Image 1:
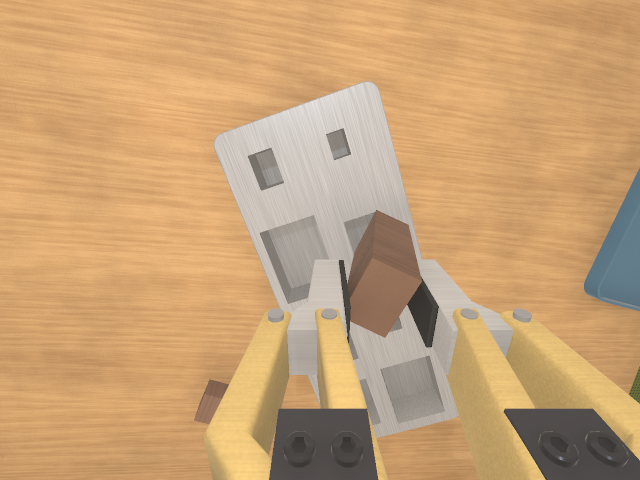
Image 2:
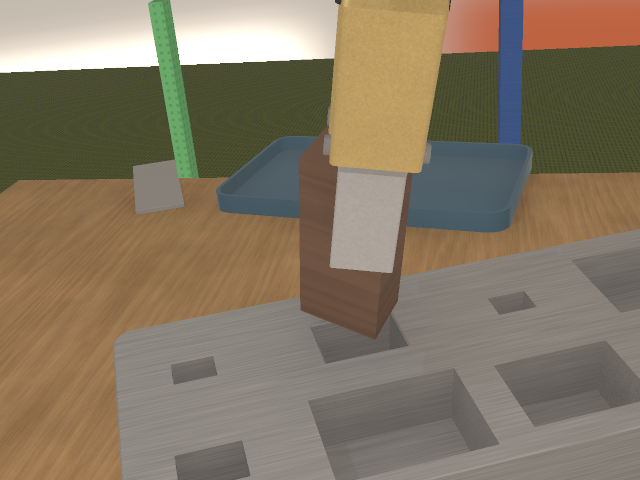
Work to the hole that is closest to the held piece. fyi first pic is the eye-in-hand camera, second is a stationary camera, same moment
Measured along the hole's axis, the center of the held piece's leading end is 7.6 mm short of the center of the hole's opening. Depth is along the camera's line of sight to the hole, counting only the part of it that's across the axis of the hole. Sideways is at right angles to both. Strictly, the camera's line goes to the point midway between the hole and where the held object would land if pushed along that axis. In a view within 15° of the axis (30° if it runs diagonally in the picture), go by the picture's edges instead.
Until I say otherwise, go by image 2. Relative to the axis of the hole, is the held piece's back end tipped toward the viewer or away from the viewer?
Toward
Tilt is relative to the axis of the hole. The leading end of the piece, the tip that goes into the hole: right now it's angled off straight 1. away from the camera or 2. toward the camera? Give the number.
1
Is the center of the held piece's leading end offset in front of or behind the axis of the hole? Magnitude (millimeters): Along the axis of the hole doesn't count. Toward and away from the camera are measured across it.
6 mm behind
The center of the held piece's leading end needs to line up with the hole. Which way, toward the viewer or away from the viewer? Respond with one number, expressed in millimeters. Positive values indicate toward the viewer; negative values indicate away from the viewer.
6
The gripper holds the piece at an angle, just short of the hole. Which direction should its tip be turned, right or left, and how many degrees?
Right, 4 degrees
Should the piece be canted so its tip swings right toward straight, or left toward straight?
Right
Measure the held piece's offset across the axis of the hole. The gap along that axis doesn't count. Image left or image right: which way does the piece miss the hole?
Image left
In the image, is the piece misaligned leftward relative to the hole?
Yes
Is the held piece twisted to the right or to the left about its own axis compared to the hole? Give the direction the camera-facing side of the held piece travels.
Left
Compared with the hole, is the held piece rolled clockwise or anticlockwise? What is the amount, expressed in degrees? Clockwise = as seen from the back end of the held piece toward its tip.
42 degrees clockwise
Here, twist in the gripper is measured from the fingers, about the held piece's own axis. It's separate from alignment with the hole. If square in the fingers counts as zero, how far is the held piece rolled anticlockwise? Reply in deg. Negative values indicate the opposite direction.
-23
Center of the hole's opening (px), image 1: (367, 240)
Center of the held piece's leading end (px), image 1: (380, 238)
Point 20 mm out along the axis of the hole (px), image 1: (373, 251)
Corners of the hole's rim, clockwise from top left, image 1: (344, 222), (377, 212), (390, 256), (358, 266)
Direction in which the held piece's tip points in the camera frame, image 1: [0.19, -0.35, 0.92]
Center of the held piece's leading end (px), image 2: (349, 305)
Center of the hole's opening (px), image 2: (358, 335)
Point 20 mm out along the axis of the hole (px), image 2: (357, 284)
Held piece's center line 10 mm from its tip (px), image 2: (350, 284)
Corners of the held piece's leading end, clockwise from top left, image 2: (325, 273), (397, 301), (375, 339), (300, 310)
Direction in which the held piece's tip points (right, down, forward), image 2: [-0.01, 0.72, 0.70]
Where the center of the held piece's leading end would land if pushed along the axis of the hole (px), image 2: (350, 324)
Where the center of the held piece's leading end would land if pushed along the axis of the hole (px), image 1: (378, 234)
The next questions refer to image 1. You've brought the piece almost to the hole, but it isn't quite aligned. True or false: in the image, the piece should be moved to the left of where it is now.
True
